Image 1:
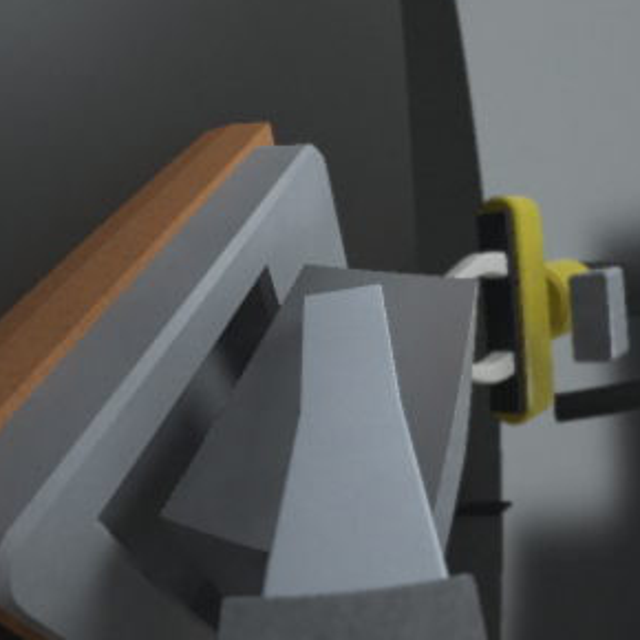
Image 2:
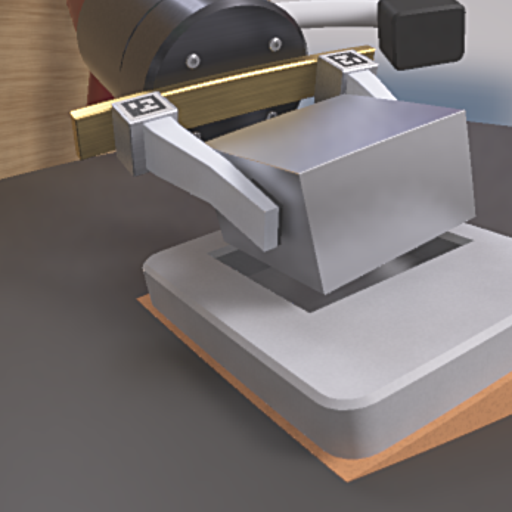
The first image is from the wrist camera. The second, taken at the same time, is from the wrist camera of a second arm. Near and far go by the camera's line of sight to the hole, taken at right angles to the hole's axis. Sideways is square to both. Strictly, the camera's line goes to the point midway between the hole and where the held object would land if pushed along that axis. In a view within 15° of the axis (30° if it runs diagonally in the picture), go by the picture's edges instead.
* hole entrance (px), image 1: (246, 475)
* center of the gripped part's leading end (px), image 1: (275, 463)
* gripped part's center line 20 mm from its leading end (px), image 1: (373, 483)
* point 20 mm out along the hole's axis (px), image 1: (339, 494)
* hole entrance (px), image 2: (335, 246)
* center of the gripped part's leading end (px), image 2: (345, 228)
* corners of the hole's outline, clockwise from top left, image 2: (213, 252), (352, 203), (466, 240), (311, 308)
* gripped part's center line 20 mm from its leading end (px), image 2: (334, 170)
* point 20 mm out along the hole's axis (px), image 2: (328, 188)
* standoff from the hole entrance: 6 mm
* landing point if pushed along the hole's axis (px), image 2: (347, 246)
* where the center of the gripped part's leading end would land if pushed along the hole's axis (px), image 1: (248, 457)
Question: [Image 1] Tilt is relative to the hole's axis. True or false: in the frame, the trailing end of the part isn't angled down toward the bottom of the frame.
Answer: False
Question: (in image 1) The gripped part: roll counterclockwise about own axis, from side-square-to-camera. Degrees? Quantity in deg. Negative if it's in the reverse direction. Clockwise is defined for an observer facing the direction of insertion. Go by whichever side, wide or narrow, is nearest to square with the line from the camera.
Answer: -28
